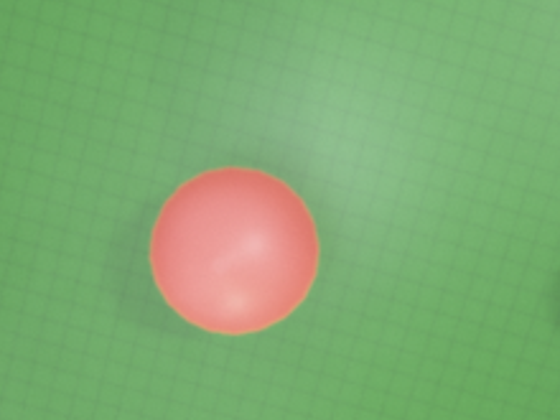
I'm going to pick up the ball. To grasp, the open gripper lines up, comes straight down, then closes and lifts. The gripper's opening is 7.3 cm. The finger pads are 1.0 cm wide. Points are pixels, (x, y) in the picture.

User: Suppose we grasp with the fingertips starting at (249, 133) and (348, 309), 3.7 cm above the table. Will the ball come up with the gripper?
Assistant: No.
